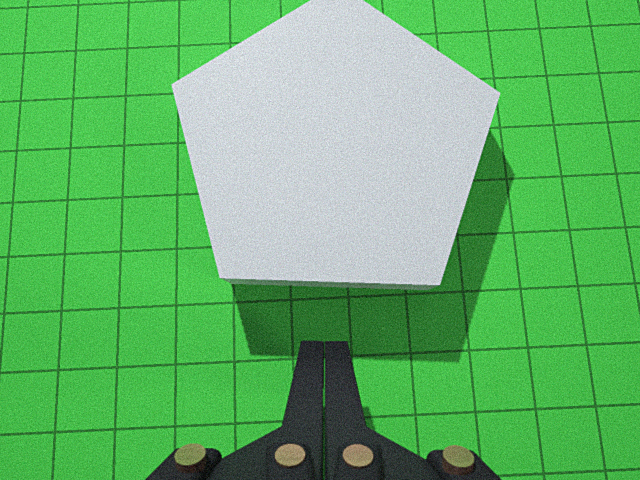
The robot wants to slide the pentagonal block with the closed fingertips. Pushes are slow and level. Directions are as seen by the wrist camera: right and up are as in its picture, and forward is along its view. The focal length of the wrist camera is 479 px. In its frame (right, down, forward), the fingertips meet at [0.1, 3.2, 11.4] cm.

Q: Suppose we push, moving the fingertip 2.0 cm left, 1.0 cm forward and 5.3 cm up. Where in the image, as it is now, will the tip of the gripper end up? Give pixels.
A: [248, 160]

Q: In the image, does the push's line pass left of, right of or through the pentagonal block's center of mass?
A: Left of it

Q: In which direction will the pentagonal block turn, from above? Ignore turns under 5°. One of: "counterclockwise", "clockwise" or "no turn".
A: clockwise

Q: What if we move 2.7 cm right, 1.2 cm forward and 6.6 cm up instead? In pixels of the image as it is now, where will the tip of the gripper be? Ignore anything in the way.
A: [426, 110]

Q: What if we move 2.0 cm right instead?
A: [406, 373]
